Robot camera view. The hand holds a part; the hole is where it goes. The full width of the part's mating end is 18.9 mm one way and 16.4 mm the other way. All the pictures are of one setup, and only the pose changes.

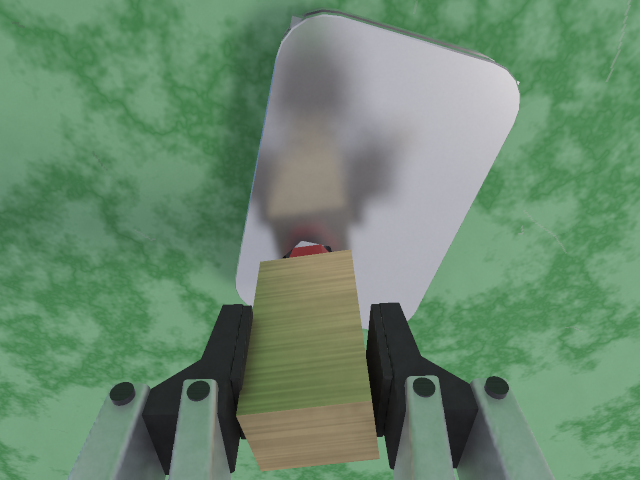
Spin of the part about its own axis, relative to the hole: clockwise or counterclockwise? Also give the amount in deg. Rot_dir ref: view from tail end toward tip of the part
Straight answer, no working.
counterclockwise, 23.1°
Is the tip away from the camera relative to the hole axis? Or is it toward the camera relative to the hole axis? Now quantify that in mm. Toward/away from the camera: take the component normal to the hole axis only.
toward, 1.7 mm
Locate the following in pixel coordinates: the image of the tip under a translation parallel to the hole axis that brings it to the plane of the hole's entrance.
(311, 259)
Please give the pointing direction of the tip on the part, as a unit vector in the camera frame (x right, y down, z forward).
[-0.03, -0.58, 0.82]

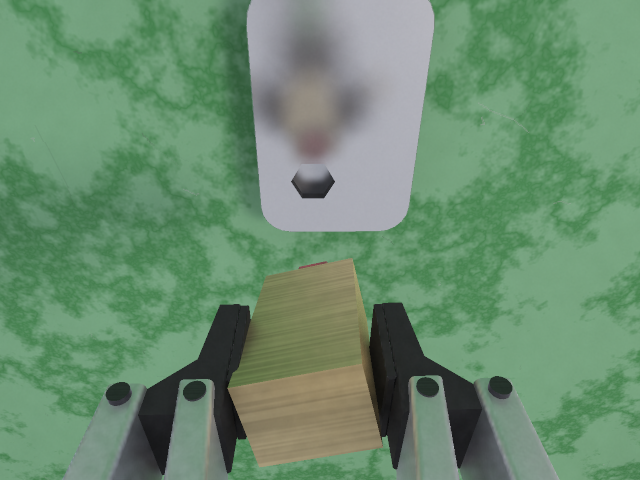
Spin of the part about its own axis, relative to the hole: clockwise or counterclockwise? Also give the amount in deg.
counterclockwise, 14.2°
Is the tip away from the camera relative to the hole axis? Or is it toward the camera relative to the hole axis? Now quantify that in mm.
away, 10.3 mm
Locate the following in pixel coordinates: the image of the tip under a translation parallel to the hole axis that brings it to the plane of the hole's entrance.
(316, 201)
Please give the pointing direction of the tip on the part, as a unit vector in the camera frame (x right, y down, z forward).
[0.02, -0.38, 0.93]
